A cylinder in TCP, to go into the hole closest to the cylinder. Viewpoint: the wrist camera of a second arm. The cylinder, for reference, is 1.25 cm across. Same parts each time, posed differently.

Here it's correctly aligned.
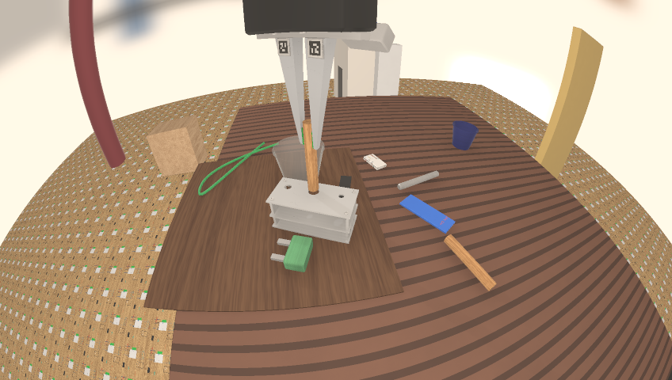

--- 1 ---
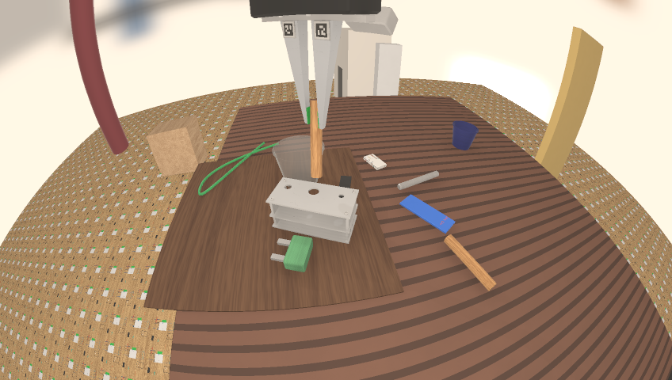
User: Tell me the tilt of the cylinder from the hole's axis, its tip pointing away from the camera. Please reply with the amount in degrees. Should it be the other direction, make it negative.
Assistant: -15

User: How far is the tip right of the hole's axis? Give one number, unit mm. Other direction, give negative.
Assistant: 4.4
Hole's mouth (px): (313, 191)
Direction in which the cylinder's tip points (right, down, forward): [-0.02, 0.91, 0.41]

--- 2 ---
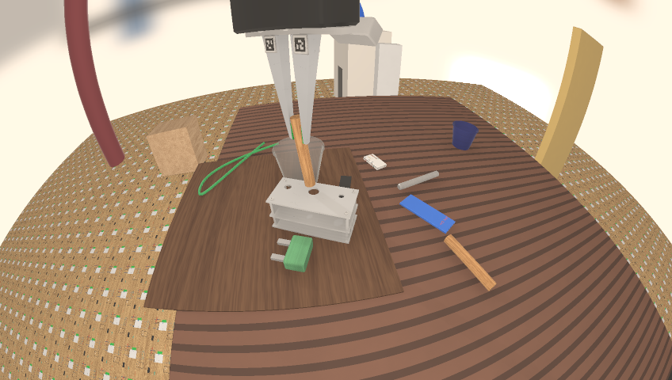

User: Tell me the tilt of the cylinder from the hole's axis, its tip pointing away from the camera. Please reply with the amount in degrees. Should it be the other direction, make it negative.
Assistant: -2

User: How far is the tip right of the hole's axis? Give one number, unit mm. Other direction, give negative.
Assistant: -3.4
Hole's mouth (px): (313, 191)
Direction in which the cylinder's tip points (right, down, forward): [0.11, 0.78, 0.61]

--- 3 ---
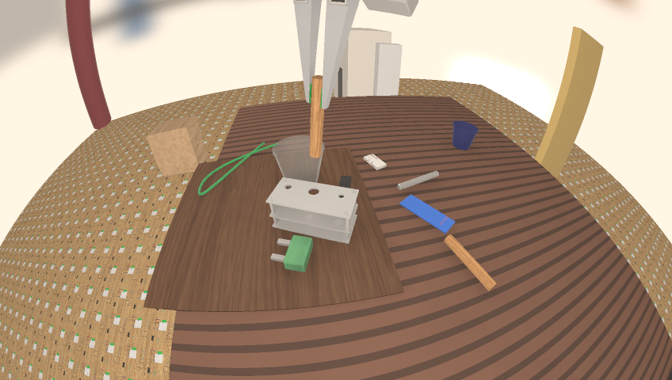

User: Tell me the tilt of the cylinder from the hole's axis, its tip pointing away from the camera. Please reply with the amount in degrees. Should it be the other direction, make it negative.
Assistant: 4

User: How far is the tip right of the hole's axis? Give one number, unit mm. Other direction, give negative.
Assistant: 4.5
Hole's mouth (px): (313, 191)
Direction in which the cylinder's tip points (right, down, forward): [-0.09, 0.73, 0.68]

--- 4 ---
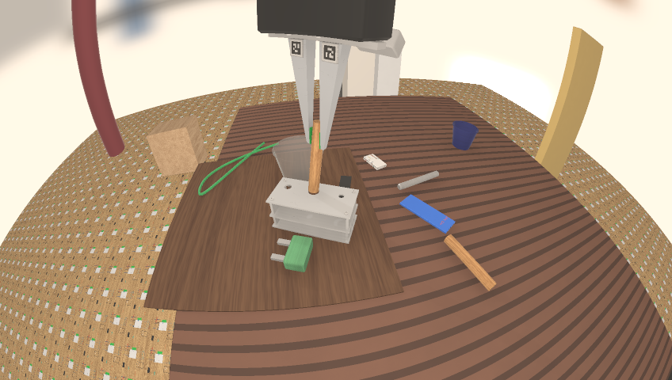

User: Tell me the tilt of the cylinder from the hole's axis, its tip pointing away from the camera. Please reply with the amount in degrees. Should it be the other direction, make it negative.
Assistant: -5

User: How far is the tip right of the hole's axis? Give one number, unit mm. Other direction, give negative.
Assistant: -0.1
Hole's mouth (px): (313, 191)
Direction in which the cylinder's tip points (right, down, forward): [-0.11, 0.82, 0.56]

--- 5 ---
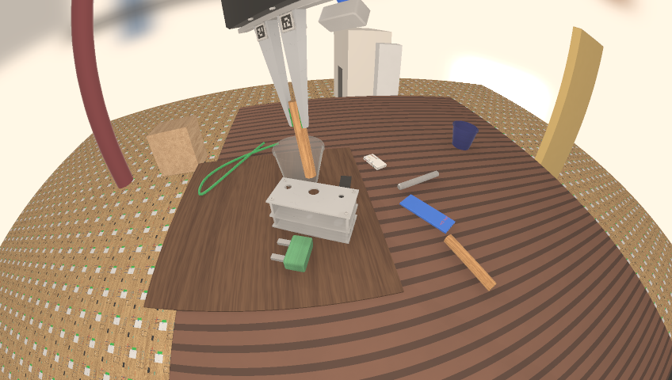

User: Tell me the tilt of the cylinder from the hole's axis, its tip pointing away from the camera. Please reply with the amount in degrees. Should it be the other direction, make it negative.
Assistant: -7

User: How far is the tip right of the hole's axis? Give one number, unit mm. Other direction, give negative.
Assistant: -2.0
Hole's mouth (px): (313, 191)
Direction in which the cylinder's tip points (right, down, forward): [0.14, 0.83, 0.54]
